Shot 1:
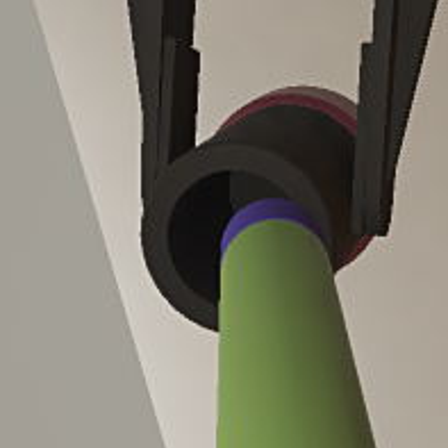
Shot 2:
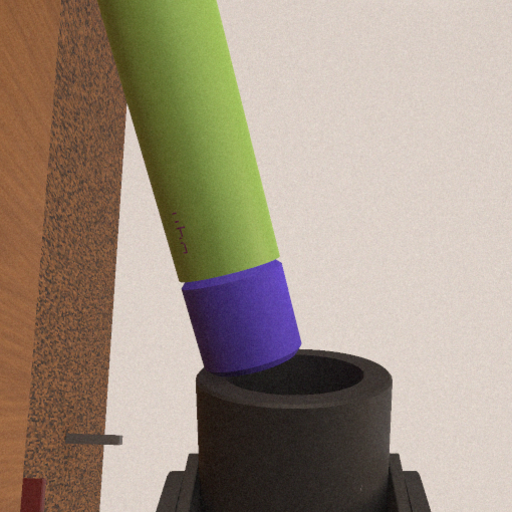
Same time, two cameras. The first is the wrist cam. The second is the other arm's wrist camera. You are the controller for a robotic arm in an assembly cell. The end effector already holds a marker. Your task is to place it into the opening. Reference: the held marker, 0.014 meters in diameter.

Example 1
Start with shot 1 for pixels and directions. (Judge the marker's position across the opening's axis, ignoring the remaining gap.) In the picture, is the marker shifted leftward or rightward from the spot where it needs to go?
It's shifted rightward.

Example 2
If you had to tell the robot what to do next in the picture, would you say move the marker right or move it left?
I'd say move it left.

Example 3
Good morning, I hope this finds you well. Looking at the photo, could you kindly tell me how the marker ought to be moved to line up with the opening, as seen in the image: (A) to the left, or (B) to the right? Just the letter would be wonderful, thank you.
A

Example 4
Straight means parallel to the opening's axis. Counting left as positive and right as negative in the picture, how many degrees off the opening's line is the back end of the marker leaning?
-14°

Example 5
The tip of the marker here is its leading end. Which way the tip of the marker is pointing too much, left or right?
It points too much to the left.

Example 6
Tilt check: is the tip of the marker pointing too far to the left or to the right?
left
